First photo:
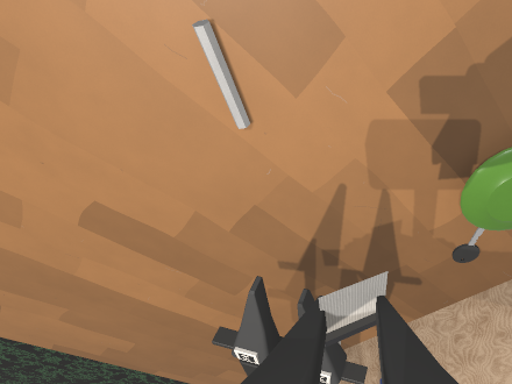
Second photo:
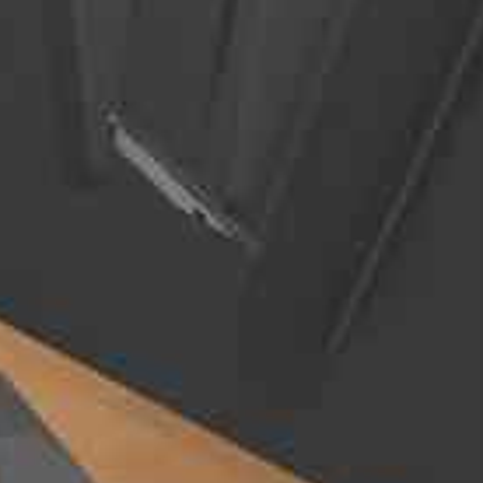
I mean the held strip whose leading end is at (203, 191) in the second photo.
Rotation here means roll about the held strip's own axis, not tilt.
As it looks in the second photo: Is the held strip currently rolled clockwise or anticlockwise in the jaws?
Clockwise

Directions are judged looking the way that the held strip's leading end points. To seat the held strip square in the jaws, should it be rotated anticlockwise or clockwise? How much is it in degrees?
Clockwise, 27.7°
